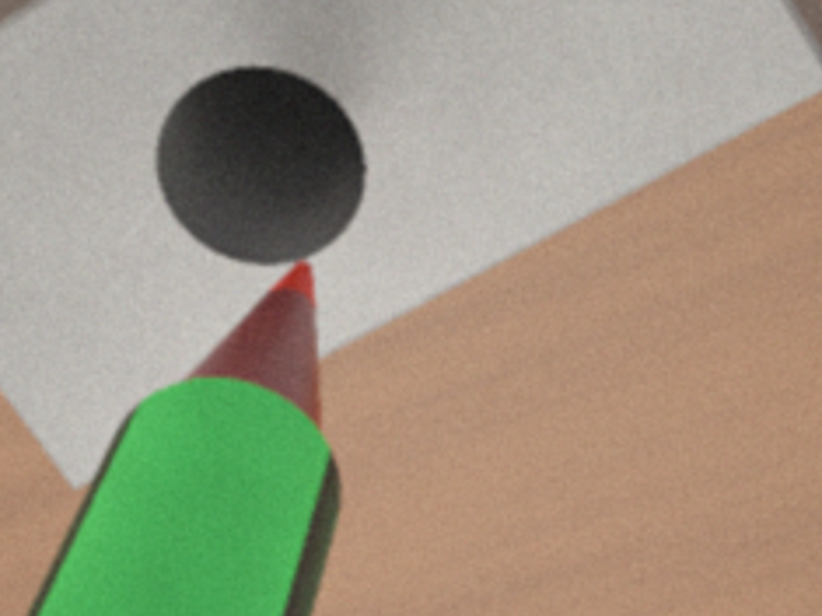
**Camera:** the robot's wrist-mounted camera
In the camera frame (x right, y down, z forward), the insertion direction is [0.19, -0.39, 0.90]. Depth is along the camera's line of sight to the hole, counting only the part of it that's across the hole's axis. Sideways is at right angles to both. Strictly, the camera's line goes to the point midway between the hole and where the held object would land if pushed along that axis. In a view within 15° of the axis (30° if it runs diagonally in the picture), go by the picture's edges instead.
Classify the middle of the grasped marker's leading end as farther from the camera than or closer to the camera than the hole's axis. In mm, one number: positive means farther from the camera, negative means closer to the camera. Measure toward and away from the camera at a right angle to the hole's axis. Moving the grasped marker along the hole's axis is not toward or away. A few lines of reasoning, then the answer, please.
Leading end at (303, 269), hole at (260, 167)
Gap along the axis ≈ 7.4 mm
Pushed straight in, it lands at (316, 234)
Its miss has a component of 39.5 px farther from the camera
Scale that way ≈ 10.99 px/mm
Offset = 39.5 / 10.99 = 3.6 mm
Final answer: 3.6
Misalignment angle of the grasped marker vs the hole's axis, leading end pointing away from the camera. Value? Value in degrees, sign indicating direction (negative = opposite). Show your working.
If it were straight, the grasped marker would be seen about 25° from end-on
It's seen about 25° from end-on
Its rear end leans 25 - 25 = 0°
Final answer: 0
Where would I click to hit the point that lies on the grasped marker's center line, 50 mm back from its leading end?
(179, 601)
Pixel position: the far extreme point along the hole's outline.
(223, 256)
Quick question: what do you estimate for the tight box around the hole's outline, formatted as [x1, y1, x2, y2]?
[155, 66, 366, 264]
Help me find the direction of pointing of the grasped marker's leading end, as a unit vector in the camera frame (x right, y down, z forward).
[0.19, -0.39, 0.90]
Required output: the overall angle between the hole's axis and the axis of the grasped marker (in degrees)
0°
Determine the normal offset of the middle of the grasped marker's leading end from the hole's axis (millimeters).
7.4 mm
